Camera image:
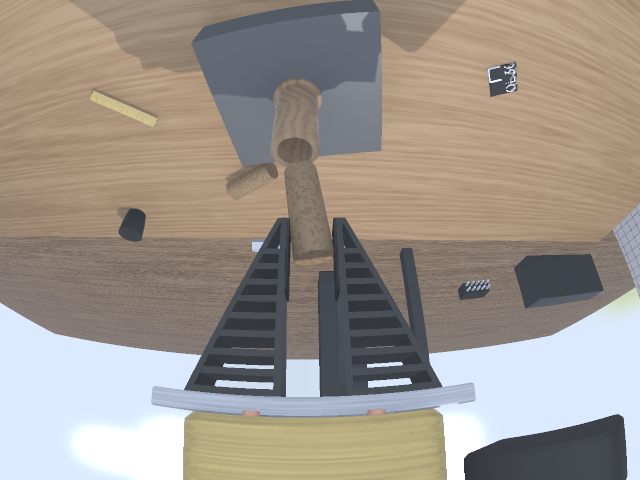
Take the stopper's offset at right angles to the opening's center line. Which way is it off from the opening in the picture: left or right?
Right
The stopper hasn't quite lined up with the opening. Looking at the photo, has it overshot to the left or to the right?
It has overshot to the right.
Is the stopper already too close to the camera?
No
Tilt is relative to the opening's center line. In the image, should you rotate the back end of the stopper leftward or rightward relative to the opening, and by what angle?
Leftward, 9°
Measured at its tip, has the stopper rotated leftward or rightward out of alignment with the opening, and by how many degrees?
Leftward, 9°
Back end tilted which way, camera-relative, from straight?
Away from the camera.
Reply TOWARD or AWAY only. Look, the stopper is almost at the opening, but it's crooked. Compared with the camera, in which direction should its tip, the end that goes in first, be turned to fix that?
AWAY
